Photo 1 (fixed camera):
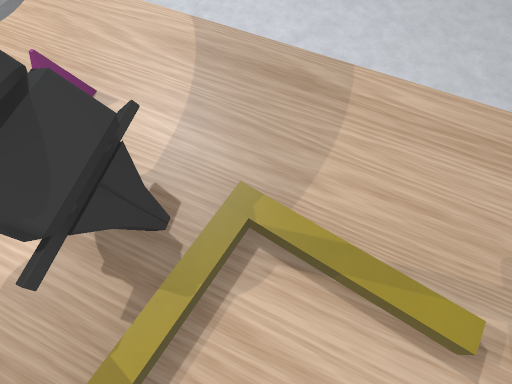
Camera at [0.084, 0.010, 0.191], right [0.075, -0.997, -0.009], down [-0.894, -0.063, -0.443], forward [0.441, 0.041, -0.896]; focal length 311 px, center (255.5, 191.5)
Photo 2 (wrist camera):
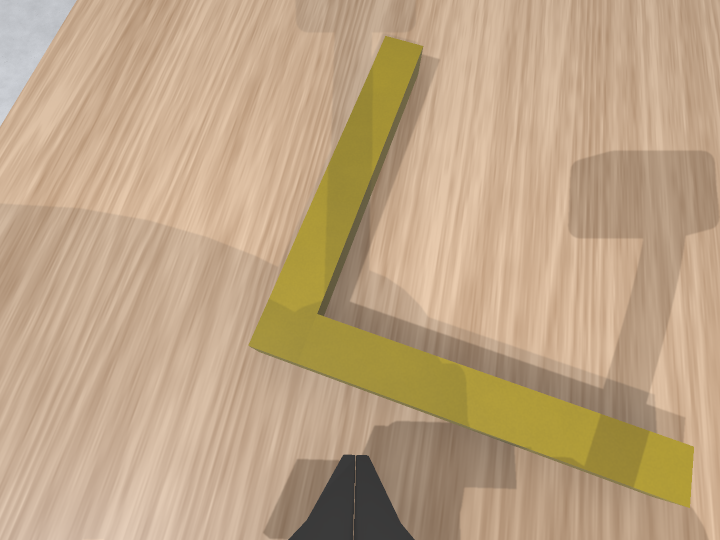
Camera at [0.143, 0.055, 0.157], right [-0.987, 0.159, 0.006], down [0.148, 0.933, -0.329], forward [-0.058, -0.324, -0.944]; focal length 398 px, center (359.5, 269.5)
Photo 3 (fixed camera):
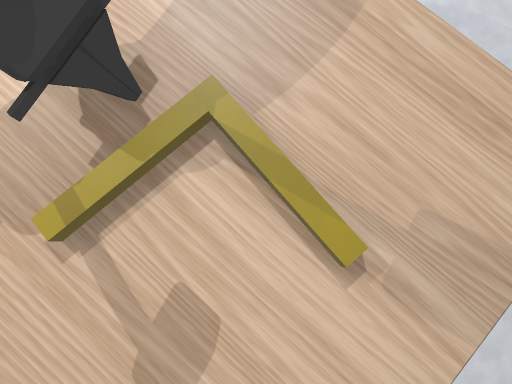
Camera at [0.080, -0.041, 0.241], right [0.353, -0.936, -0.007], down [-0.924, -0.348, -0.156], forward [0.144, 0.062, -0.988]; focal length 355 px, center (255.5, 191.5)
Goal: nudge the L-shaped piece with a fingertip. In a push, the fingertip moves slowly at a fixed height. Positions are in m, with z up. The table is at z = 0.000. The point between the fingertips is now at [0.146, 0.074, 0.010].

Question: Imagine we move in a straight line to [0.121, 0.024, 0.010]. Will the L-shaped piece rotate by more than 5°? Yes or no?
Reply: No

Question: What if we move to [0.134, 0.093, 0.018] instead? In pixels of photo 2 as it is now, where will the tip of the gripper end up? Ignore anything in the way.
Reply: [407, 532]

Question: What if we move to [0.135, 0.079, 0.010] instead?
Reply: [392, 479]

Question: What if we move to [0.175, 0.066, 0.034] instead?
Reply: [250, 465]

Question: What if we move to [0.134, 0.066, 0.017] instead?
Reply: [388, 436]
